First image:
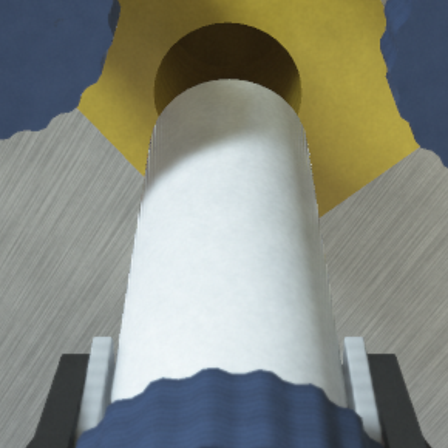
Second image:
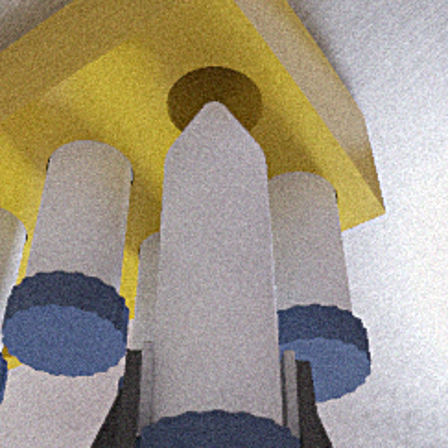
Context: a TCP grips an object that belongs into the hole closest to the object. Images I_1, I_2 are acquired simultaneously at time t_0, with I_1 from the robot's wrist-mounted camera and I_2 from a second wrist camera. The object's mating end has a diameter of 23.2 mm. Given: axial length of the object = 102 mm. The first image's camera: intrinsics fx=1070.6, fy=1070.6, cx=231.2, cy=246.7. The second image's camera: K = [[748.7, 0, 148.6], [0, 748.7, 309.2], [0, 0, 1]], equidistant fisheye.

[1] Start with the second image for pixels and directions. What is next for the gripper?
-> It's lined up and straight, so push it straight in.
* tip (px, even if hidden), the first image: (228, 99)
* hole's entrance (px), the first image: (227, 94)
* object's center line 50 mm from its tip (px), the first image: (228, 255)
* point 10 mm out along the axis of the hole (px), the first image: (227, 118)
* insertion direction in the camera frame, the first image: [-0.01, -0.50, 0.87]
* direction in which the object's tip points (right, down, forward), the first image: [0.00, -0.50, 0.87]
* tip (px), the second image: (214, 110)
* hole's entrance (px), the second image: (214, 105)
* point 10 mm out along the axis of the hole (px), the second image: (215, 130)
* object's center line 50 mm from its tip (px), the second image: (216, 261)
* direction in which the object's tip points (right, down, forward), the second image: [0.05, -0.79, 0.61]
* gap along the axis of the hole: 2 mm
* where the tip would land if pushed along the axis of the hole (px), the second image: (214, 105)
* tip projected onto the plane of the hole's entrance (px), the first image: (228, 94)
